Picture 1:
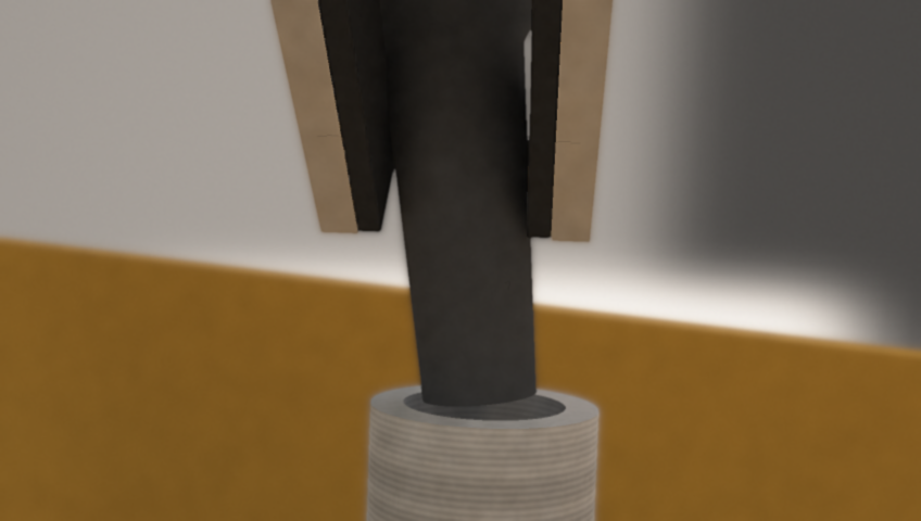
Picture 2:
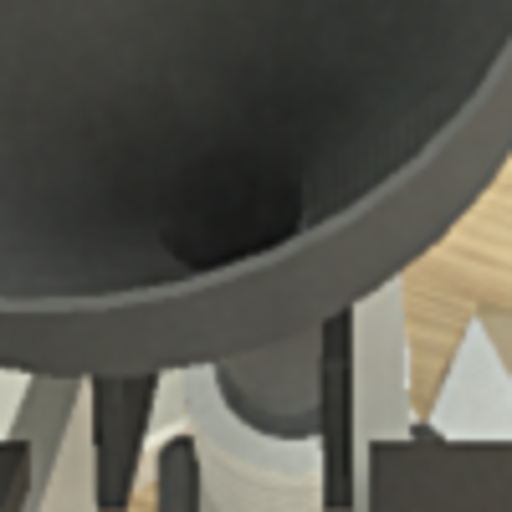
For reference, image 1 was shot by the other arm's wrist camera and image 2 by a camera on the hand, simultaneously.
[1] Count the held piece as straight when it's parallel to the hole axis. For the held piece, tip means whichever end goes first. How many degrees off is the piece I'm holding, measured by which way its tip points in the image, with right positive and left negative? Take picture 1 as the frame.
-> 7°
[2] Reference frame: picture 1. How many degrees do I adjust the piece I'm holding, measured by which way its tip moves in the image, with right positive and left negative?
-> -7°
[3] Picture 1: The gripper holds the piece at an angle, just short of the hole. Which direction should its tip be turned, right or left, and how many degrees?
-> Left, 7 degrees
